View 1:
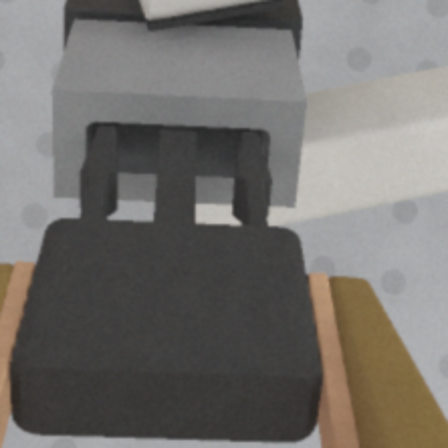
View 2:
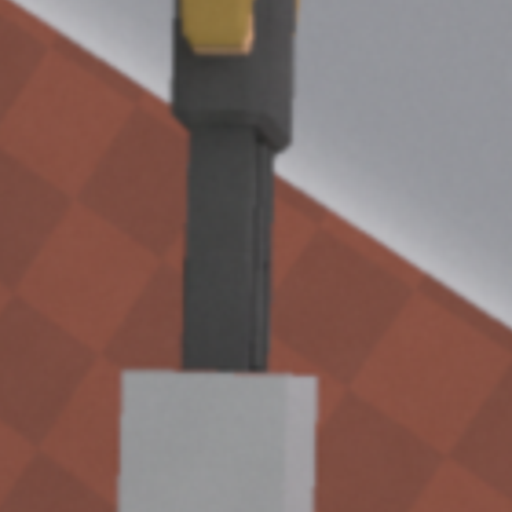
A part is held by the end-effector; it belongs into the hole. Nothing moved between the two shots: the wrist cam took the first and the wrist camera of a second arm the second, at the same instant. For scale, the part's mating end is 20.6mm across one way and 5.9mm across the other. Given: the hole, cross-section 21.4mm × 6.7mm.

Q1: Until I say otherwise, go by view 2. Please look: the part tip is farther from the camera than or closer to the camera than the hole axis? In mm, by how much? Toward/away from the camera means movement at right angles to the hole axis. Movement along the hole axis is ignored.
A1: 0.0 mm
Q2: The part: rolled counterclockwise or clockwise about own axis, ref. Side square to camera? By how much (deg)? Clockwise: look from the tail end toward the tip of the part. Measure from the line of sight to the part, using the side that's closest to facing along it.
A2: Clockwise, 8 degrees
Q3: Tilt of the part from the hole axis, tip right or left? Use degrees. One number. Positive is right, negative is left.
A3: 0
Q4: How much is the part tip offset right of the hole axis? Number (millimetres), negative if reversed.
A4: 0.0
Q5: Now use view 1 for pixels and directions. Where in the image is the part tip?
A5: (177, 151)
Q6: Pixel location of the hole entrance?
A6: (177, 150)
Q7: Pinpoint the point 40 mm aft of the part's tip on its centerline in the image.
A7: (167, 380)
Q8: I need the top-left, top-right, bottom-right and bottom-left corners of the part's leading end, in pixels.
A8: (97, 125), (258, 132), (254, 176), (97, 169)
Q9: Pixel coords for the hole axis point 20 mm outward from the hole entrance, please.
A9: (173, 244)
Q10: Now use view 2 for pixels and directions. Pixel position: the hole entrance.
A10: (227, 373)
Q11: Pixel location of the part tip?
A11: (227, 372)
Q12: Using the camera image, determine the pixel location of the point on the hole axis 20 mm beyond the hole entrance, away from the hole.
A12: (233, 160)
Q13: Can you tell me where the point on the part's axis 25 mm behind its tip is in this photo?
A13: (235, 105)
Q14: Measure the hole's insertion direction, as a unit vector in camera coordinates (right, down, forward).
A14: [-0.03, 1.00, -0.02]
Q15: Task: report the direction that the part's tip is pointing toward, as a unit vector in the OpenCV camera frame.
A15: [-0.03, 1.00, -0.02]
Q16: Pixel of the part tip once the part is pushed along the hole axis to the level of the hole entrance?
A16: (227, 373)
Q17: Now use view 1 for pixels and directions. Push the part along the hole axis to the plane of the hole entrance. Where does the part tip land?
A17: (177, 150)
